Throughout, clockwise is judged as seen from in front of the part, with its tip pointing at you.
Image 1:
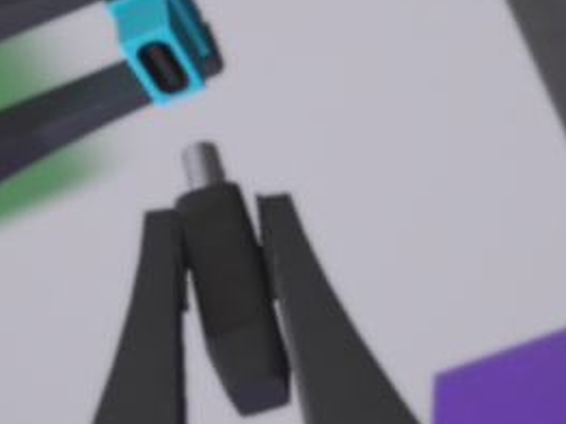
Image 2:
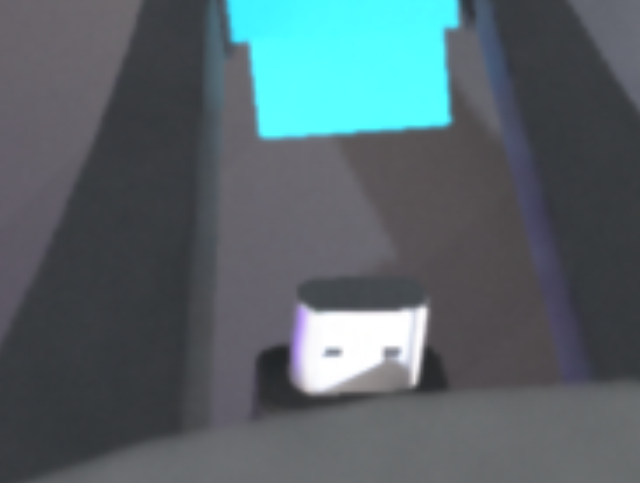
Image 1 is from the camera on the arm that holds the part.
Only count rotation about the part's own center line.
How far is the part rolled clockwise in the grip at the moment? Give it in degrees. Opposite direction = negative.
7
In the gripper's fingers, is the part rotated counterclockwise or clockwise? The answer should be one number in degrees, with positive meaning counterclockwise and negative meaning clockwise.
-7
